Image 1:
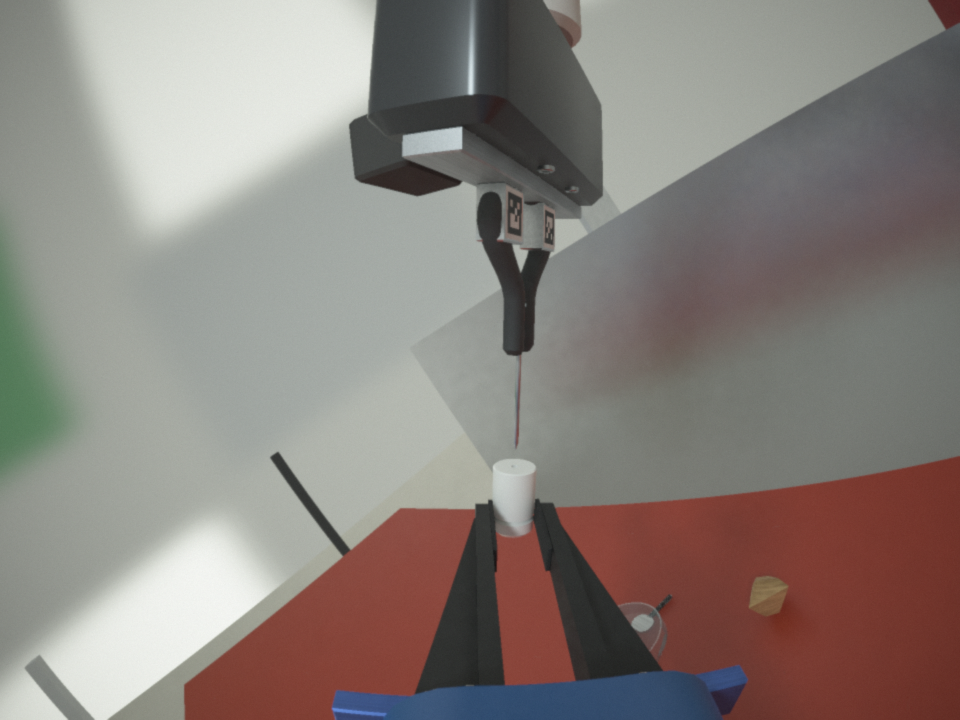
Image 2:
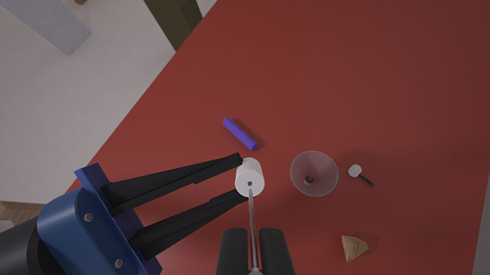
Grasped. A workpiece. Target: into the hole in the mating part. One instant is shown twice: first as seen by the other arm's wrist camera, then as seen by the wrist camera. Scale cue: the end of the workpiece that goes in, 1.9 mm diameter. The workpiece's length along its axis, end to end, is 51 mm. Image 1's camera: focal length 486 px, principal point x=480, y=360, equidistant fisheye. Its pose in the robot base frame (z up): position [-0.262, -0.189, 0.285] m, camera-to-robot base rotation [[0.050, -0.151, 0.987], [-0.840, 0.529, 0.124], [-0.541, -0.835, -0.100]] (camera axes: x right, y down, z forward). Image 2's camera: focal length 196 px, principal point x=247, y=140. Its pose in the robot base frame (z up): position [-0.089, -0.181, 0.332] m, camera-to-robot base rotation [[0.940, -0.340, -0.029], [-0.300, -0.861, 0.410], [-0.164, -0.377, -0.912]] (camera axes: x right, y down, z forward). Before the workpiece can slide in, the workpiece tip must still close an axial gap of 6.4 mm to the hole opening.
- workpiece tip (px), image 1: x=515, y=449
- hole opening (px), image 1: x=514, y=466
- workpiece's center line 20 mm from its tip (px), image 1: x=517, y=395
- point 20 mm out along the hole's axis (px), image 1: x=516, y=412
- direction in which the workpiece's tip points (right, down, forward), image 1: [-0.02, 0.98, 0.17]
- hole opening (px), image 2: x=249, y=183
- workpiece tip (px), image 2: x=250, y=188
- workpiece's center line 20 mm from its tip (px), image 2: x=251, y=209
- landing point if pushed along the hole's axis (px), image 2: x=249, y=183
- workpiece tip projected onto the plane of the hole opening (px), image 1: x=514, y=466
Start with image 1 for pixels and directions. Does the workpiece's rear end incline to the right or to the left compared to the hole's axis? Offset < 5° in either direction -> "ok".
ok
